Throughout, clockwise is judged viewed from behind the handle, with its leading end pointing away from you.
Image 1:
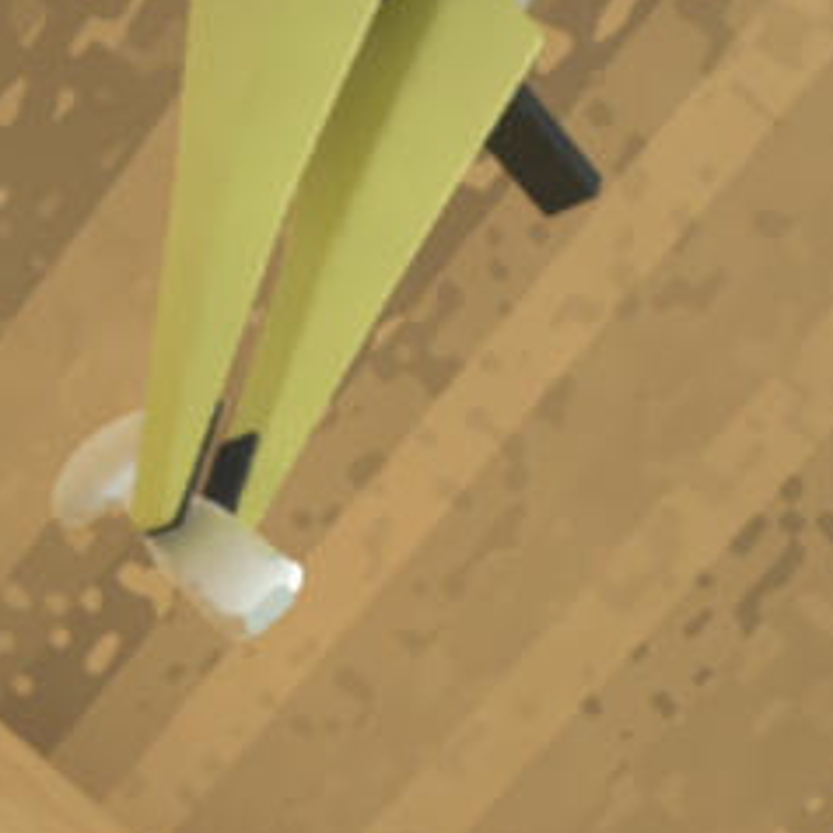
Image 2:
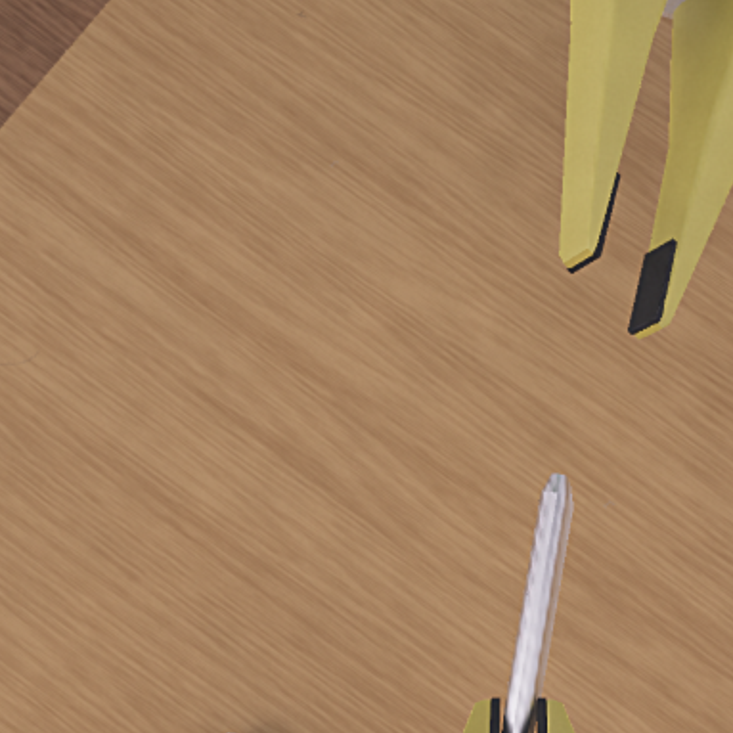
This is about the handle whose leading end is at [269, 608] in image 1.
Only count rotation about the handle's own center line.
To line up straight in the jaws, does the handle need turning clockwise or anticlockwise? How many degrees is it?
Clockwise, 10 degrees

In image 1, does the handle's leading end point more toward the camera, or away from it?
Toward
